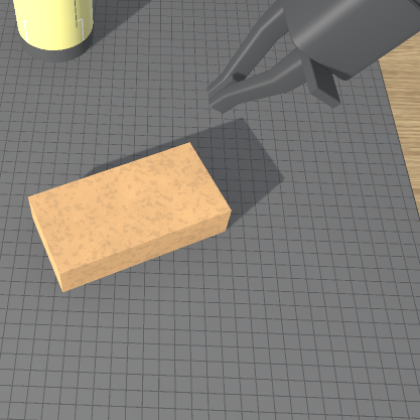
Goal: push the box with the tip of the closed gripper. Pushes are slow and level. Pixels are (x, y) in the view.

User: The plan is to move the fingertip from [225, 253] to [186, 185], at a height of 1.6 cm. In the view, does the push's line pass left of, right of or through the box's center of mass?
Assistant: Right of it

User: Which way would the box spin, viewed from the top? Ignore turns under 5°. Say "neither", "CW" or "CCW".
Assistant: CCW
